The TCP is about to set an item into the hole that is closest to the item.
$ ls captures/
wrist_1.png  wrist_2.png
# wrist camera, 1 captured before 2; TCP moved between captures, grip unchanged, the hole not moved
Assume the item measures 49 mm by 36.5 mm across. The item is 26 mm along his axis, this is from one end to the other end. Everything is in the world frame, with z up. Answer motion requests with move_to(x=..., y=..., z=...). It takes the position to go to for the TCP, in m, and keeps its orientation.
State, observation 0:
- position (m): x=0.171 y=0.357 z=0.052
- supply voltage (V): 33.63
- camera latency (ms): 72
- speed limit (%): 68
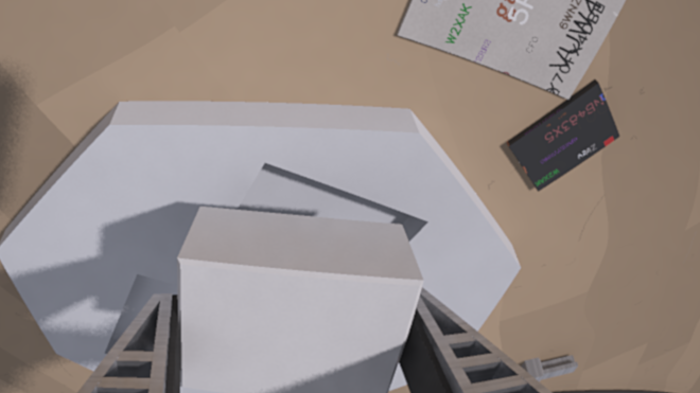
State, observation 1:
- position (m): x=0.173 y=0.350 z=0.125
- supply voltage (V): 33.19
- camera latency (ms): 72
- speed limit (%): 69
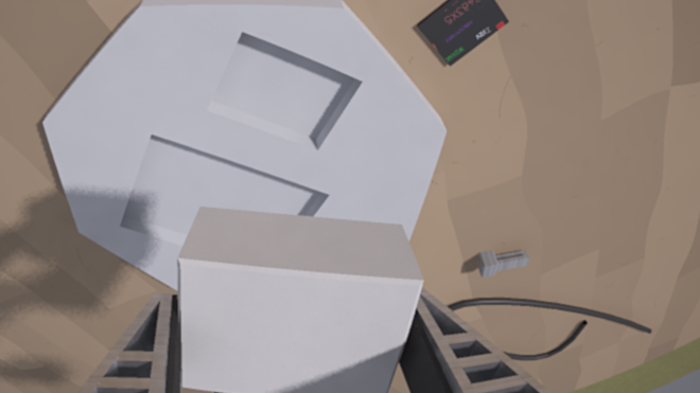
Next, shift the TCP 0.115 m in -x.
move_to(x=0.058, y=0.350, z=0.125)
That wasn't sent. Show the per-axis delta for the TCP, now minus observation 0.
x=0.002 y=-0.007 z=0.073
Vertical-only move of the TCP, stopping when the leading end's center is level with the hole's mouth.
move_to(x=0.173, y=0.350, z=0.036)
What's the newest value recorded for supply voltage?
33.19 V
